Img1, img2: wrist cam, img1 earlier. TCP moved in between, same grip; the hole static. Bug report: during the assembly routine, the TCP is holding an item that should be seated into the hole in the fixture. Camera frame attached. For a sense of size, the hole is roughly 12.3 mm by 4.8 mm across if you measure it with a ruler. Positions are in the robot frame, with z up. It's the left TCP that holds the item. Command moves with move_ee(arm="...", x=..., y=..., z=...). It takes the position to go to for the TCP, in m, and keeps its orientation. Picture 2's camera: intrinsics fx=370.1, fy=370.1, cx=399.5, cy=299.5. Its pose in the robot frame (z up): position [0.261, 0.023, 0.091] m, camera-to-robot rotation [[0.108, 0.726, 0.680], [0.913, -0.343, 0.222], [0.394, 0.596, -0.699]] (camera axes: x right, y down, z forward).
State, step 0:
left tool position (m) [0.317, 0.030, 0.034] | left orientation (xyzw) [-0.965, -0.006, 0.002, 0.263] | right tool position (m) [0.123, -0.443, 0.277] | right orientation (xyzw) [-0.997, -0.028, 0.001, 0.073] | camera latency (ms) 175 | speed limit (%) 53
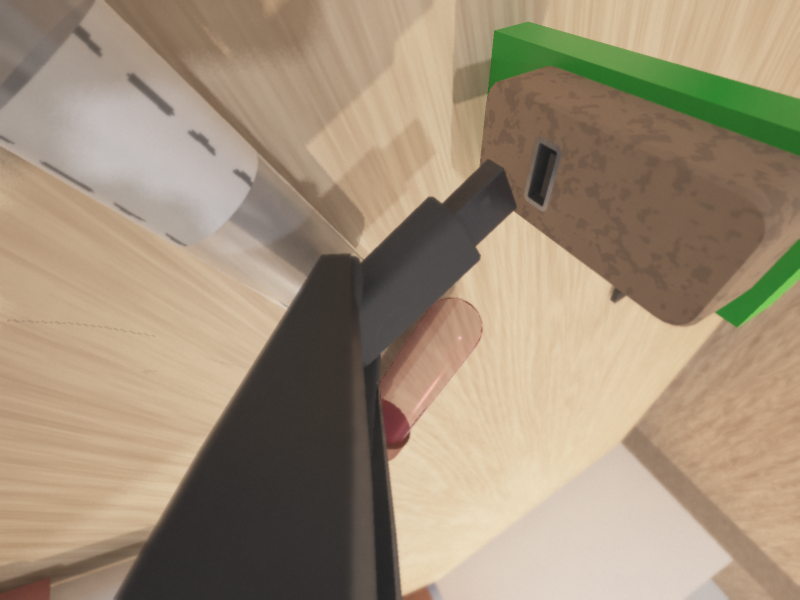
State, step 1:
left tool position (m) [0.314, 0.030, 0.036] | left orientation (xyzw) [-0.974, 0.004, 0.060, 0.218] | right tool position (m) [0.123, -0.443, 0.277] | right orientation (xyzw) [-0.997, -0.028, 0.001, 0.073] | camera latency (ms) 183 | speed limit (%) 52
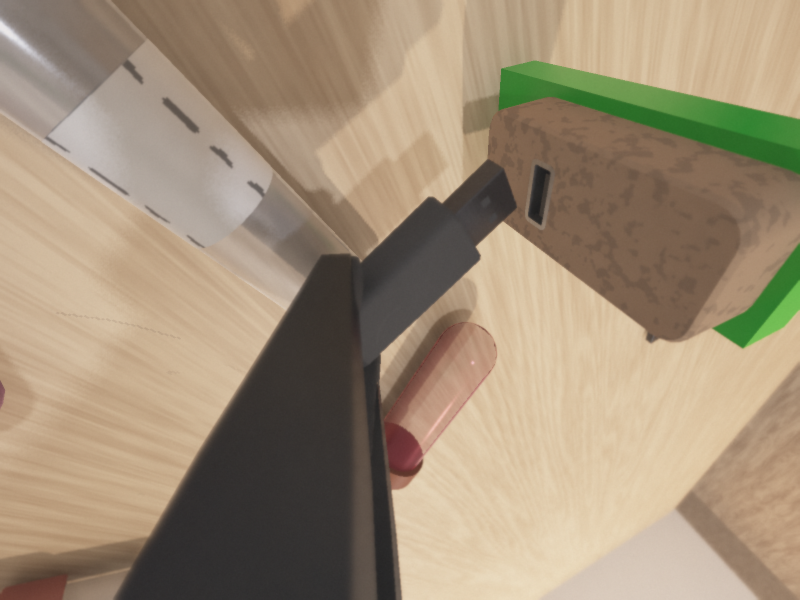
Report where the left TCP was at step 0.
[0.317, 0.030, 0.034]
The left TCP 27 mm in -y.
move_ee(arm="left", x=0.314, y=0.003, z=0.036)
